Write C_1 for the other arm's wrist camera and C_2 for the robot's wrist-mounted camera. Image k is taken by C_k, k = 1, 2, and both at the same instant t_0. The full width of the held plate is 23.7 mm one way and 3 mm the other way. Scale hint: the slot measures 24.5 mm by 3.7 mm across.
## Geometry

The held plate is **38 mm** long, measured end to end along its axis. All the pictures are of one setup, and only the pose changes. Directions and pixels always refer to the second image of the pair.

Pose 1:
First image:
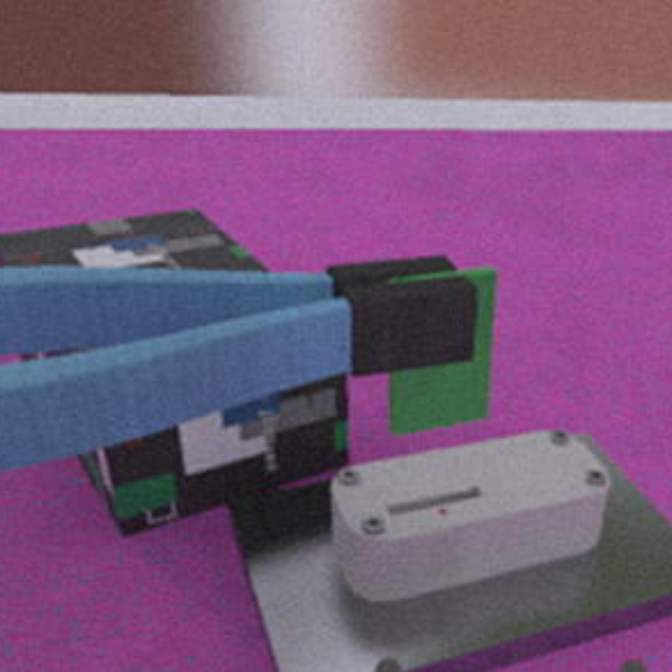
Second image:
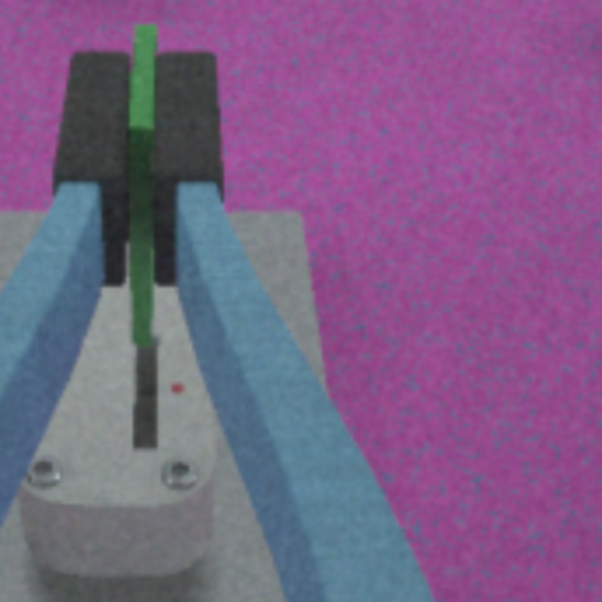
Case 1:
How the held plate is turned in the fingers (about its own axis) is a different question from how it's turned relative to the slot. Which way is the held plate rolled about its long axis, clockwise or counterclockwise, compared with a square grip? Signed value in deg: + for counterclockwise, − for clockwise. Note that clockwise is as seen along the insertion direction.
0

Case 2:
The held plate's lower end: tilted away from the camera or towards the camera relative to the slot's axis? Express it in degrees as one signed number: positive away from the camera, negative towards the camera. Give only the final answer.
2
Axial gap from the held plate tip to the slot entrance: 23 mm

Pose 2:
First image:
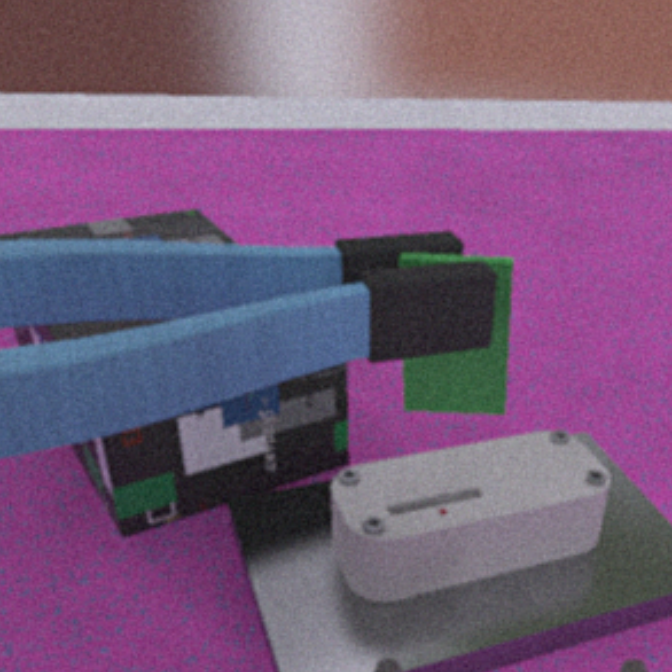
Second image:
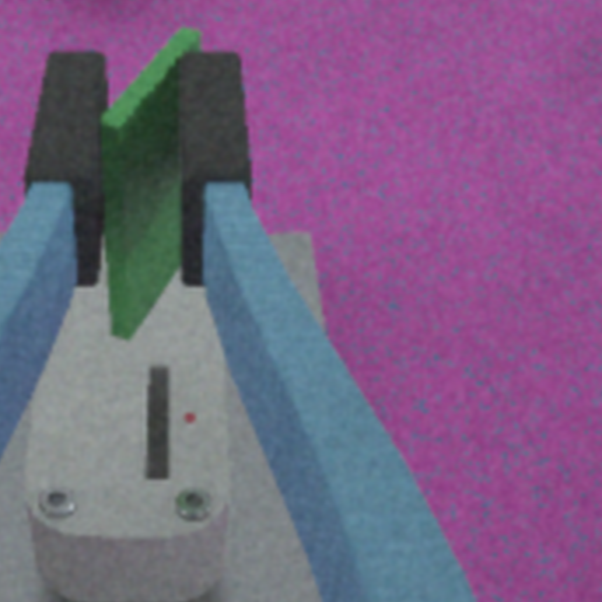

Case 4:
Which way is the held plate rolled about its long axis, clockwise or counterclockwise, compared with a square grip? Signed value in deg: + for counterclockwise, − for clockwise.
-25

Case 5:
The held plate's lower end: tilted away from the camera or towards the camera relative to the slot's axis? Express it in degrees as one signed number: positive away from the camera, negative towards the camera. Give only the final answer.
3
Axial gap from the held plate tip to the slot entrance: 26 mm

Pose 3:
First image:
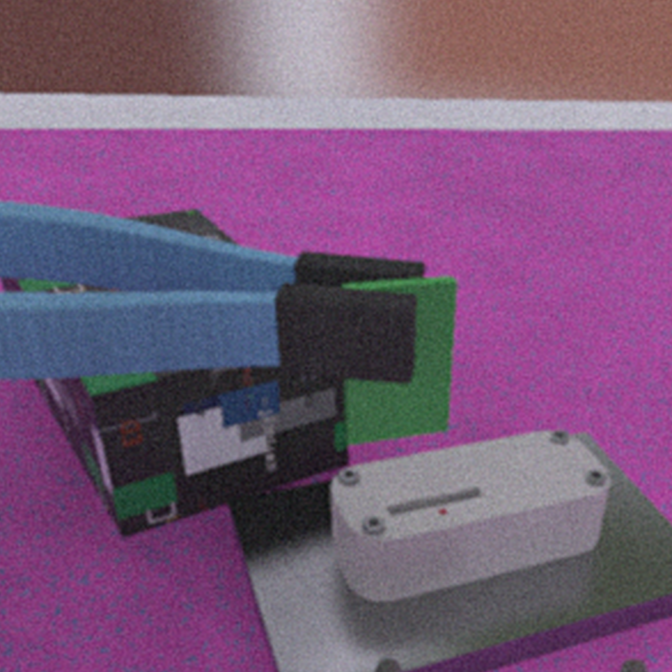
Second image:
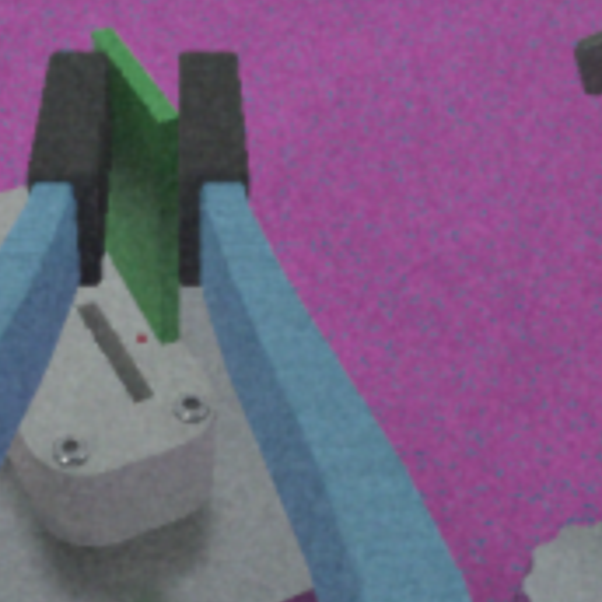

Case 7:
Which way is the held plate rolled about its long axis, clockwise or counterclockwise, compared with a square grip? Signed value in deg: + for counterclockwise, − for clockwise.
23

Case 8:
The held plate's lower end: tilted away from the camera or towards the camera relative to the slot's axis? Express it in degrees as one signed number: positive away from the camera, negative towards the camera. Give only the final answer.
0
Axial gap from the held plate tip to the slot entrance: 22 mm
